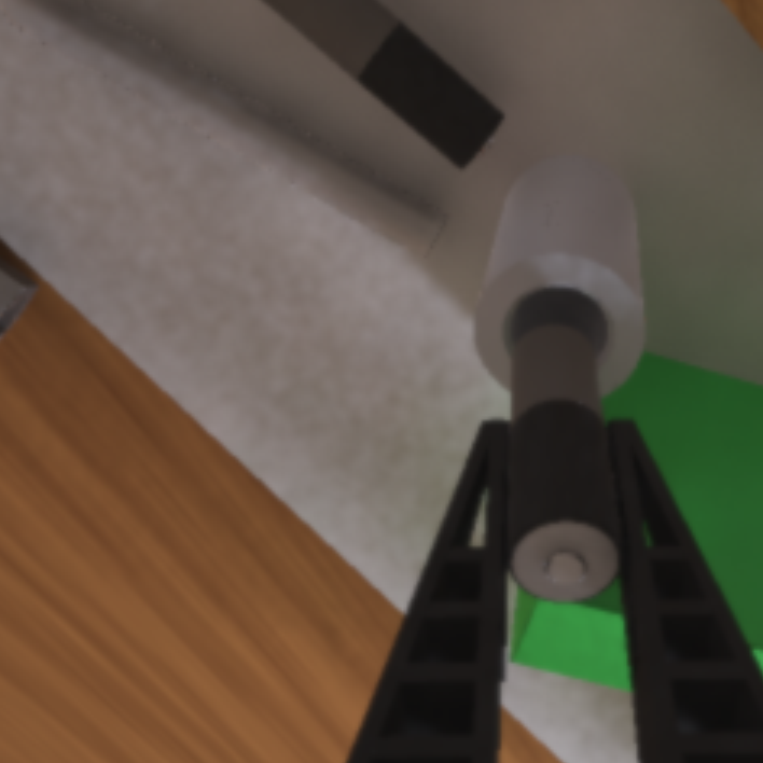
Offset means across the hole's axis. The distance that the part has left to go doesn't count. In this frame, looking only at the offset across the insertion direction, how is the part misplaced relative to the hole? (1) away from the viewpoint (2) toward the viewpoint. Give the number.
1
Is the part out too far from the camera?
Yes
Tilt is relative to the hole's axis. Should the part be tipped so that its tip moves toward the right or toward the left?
Its tip should move toward the right.
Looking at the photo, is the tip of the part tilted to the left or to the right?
To the left.
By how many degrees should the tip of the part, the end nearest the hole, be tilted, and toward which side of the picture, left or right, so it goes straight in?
4.4° to the right
